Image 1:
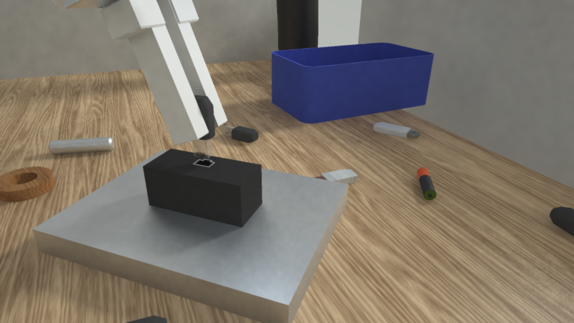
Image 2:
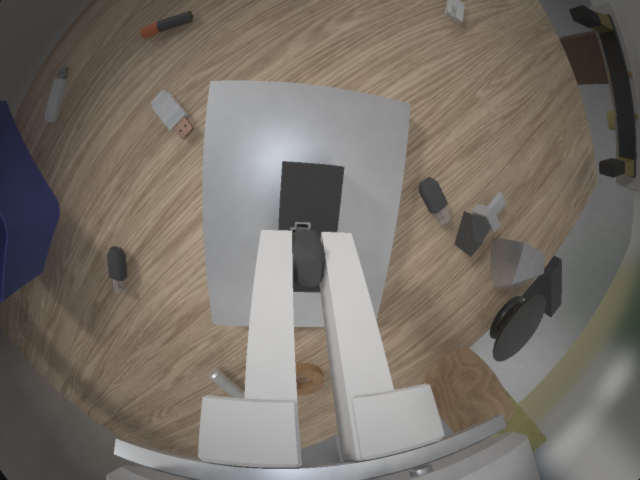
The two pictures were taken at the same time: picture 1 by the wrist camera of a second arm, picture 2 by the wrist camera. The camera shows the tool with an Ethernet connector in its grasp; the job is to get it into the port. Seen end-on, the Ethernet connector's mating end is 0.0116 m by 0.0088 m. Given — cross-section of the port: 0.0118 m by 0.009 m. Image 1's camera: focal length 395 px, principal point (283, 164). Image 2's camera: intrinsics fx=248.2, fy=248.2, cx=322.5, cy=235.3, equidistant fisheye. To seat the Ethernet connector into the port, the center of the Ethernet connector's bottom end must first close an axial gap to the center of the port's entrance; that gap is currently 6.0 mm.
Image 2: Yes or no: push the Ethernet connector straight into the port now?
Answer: Yes. It's lined up and straight, so slide it straight in.
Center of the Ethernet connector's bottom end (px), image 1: (203, 155)
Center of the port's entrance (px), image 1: (203, 163)
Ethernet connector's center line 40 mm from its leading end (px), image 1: (198, 101)
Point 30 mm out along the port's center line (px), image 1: (200, 124)
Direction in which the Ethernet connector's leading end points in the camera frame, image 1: [-0.01, 0.91, 0.41]
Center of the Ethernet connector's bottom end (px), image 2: (302, 237)
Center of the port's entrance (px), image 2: (301, 234)
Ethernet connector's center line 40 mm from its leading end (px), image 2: (308, 269)
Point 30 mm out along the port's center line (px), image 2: (307, 253)
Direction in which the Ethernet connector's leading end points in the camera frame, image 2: [-0.14, -0.31, 0.94]
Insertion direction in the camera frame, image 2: [-0.17, -0.30, 0.94]
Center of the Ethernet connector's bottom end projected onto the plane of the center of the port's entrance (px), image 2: (301, 234)
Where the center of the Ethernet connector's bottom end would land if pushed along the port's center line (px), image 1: (203, 163)
